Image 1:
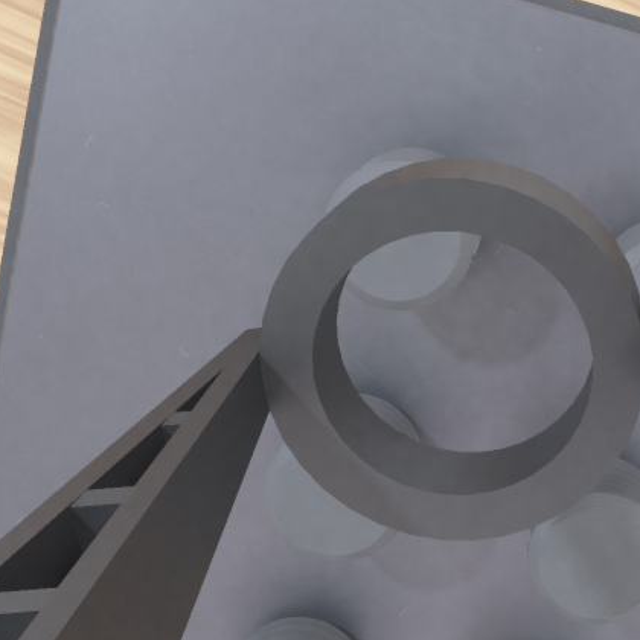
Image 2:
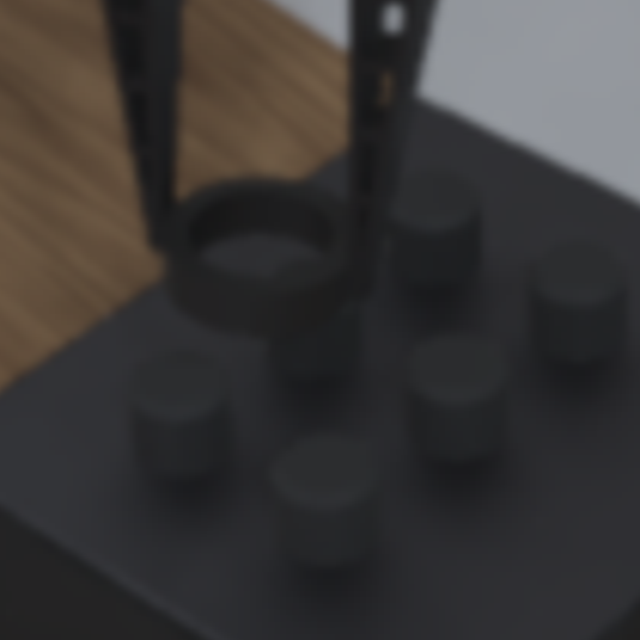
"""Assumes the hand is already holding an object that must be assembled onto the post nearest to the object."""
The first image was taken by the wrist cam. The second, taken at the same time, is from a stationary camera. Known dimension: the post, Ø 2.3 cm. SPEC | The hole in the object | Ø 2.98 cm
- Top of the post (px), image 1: [396, 239]
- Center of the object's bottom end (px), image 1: [466, 333]
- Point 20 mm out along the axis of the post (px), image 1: [373, 268]
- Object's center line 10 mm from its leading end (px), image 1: [454, 363]
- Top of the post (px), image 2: [325, 463]
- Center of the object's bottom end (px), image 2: [260, 277]
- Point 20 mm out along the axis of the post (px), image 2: [321, 391]
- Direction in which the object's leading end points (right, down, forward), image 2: [-0.01, 0.83, 0.55]
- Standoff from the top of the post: 43 mm
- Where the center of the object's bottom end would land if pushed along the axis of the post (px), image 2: [270, 437]
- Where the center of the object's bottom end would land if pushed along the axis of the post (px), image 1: [493, 255]

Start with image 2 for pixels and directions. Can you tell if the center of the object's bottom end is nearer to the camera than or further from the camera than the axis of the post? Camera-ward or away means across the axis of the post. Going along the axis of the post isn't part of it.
Further

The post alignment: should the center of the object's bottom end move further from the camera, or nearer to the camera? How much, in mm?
Nearer, 9 mm

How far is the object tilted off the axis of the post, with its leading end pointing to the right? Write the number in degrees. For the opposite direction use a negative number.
-3

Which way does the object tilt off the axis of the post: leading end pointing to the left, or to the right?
Left
